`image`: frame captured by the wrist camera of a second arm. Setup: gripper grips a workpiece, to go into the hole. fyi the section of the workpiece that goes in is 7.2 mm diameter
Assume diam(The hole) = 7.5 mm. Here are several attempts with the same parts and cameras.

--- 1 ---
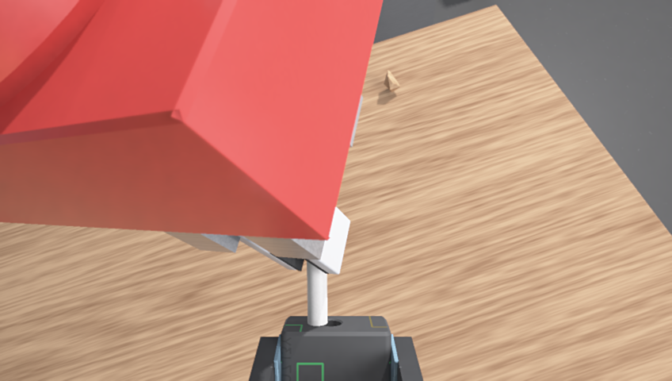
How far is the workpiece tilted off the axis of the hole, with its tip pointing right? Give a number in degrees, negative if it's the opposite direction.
1
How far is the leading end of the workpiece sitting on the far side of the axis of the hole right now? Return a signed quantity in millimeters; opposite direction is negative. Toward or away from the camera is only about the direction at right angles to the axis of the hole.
-1
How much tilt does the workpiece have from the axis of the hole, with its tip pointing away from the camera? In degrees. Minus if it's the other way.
0
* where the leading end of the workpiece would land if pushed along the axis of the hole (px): (317, 323)

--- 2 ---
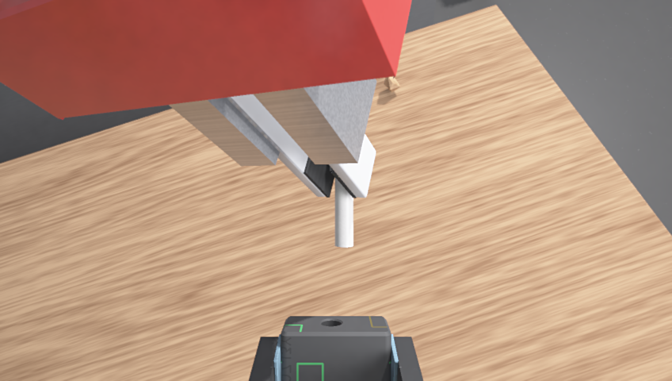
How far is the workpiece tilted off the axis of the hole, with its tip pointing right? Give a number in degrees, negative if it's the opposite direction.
0
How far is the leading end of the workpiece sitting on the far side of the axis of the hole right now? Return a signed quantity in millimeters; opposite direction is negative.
10
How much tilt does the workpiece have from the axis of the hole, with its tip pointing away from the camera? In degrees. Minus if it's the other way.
0
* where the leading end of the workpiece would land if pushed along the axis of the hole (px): (343, 313)

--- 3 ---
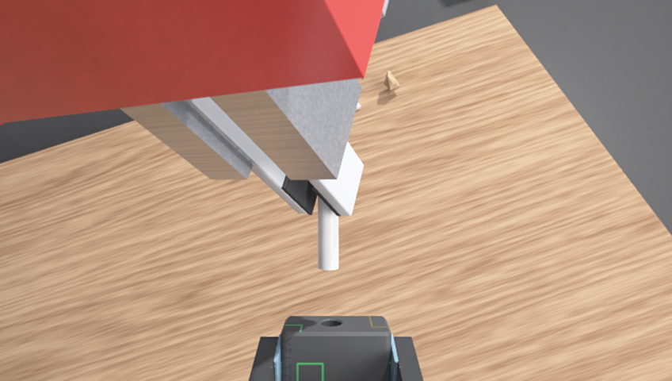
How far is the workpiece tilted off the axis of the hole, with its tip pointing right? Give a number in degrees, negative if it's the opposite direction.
0
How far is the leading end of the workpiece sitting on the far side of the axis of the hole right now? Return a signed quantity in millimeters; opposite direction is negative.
-4
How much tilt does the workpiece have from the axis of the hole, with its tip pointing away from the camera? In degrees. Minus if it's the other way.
0
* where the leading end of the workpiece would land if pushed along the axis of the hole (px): (328, 326)

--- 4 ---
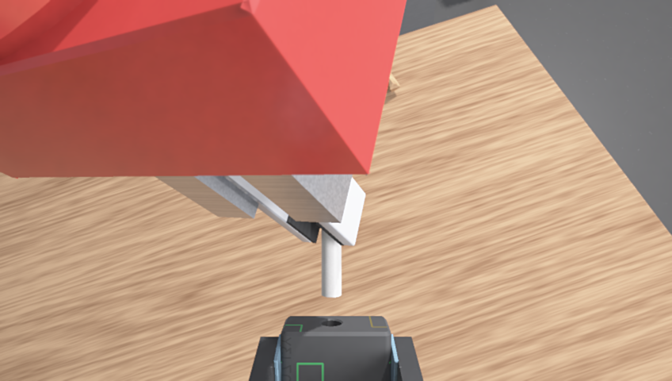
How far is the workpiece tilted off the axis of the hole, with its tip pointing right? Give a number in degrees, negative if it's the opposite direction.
0
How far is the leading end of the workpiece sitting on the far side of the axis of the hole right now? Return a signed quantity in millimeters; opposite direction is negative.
0
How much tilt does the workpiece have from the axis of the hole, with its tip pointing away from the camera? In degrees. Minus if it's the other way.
0
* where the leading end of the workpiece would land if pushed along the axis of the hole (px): (331, 322)

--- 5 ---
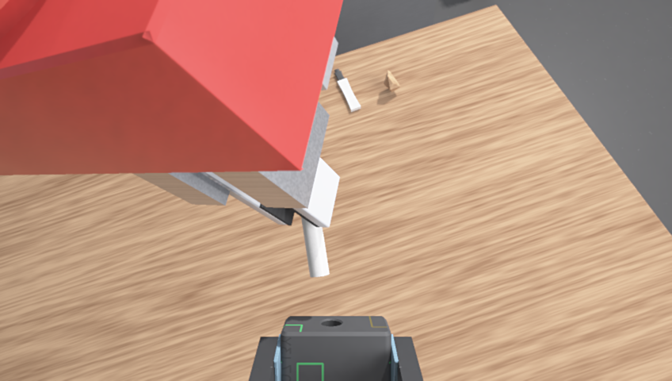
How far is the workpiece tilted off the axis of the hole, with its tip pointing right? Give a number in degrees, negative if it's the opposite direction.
9
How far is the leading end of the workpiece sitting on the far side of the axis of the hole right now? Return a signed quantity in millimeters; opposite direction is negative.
3
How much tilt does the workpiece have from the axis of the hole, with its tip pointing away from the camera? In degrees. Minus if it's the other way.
-5
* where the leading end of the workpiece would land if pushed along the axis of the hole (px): (319, 319)

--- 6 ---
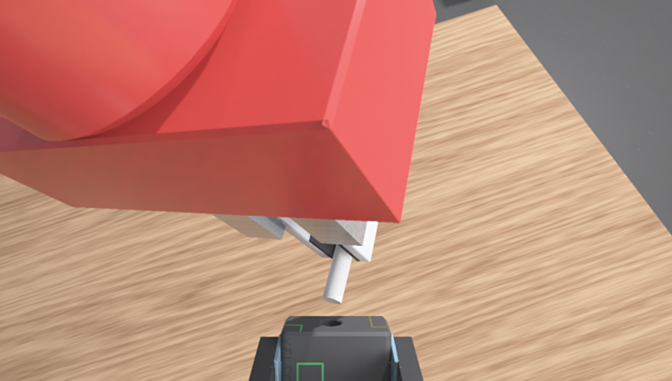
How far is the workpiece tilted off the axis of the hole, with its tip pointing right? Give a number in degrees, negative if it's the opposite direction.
-14
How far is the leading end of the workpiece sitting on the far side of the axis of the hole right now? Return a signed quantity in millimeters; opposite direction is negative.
0
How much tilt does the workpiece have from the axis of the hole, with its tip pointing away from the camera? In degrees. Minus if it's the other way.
-30
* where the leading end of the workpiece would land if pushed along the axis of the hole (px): (331, 322)
